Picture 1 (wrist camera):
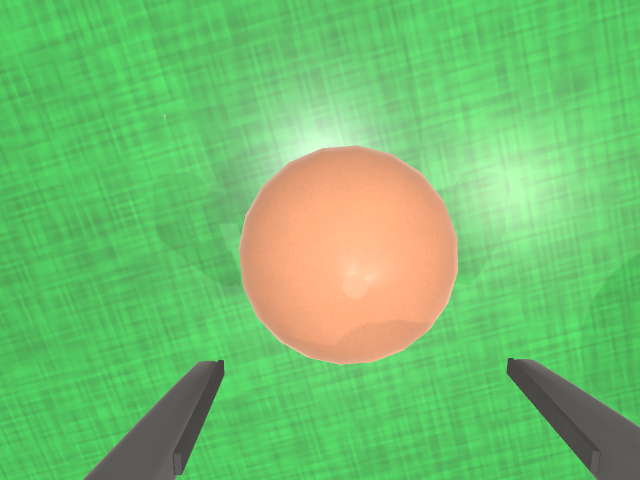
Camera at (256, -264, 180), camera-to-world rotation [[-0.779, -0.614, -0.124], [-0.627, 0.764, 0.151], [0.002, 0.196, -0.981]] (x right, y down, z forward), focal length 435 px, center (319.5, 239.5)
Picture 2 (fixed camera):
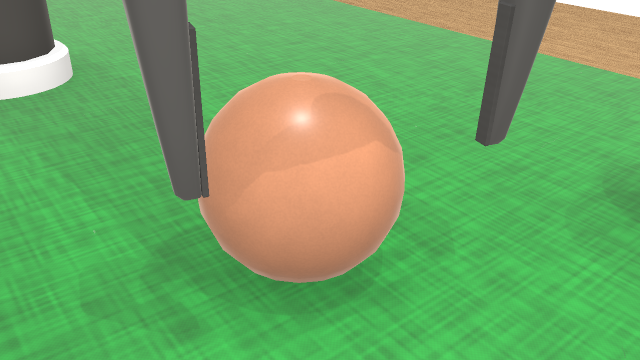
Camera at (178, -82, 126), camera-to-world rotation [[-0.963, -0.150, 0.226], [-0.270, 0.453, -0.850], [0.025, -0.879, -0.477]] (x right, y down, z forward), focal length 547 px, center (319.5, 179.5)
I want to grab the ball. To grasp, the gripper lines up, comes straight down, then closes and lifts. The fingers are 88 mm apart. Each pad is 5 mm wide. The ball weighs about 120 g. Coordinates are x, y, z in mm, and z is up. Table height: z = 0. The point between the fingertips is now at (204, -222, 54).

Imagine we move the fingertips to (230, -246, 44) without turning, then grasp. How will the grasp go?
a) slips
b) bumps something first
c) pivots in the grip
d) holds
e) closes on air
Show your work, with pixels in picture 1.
Open fingertips: (211, 249) and (485, 247)
Their height above the table: 44 mm
Way in: clear.
The fingers overlap it by 28 mm from their tips.
Width at the pads: 68 mm
Once gripped, the pads press on it about 10° from head-on.
Weight: about 120 g
Center of mass: (346, 254), 4 mm horizontally from the middle of where it's gripped
The pads can hold that.
Answer: d

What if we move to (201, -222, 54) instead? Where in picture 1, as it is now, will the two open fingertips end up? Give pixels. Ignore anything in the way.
(231, 374) and (512, 372)
